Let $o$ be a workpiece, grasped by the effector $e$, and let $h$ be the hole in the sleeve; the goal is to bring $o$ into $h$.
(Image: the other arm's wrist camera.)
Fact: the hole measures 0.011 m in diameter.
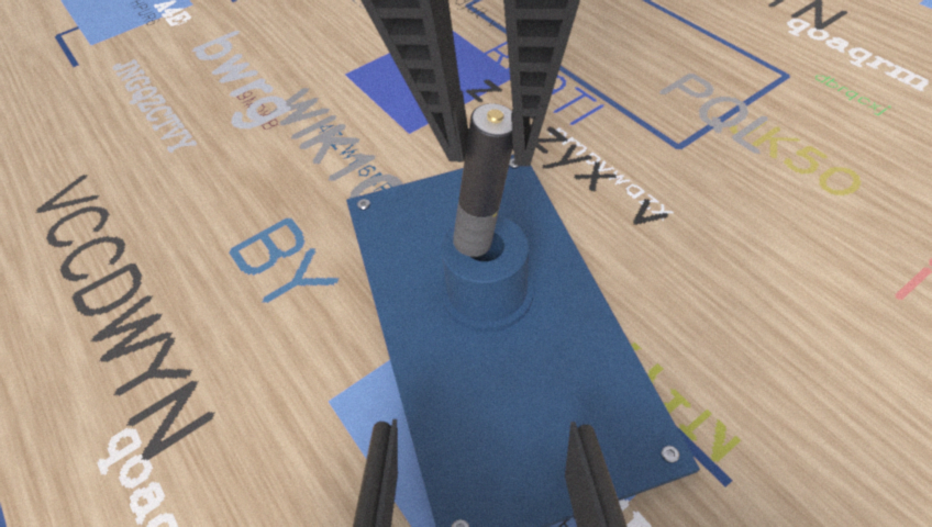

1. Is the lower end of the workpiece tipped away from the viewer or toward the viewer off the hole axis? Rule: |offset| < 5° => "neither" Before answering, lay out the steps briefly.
Lower end at (472, 241)
30 mm back along its center line: (486, 164)
If it were straight, that would be at (465, 162)
The difference has a component of 2.6 px toward the viewer
At about 3.01 px/mm, that's 2.6 / 3.01 = 0.9 mm
Its tail end leans asin(0.9 / 30) = 2° that way, so its lower end points away from the viewer
So: neither
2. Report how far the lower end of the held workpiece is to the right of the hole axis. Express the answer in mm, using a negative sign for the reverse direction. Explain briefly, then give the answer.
Lower end at (472, 241), hole at (484, 246)
Gap along the axis ≈ 2.4 mm
Pushed straight in, it lands at (472, 247)
Its miss has a component of 12.5 px to the left
Scale that way ≈ 3.61 px/mm
Offset = 12.5 / 3.61 = 3.5 mm
So: -3.5
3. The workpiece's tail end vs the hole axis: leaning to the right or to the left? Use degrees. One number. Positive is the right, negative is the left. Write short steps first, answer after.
Lower end at (472, 241)
30 mm back along its center line: (486, 164)
If it were straight, that would be at (465, 162)
The difference has a component of 20.6 px to the right
At about 4.27 px/mm, that's 20.6 / 4.27 = 4.8 mm
Its tail end leans asin(4.8 / 30) = 9° that way, so its lower end points to the left
So: 9
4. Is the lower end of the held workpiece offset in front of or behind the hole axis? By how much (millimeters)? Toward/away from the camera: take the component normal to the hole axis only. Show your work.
Lower end at (472, 241), hole at (484, 246)
Gap along the axis ≈ 2.4 mm
Pushed straight in, it lands at (472, 247)
Its miss has a component of 0.2 px toward the viewer
Scale that way ≈ 2.84 px/mm
Offset = 0.2 / 2.84 = 0.1 mm
So: in front, 0.1 mm
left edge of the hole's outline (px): (465, 247)
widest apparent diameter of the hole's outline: 40 px
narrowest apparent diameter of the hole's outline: 31 px
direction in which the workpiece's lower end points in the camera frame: [-0.10, 0.57, 0.81]
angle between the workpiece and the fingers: 13°
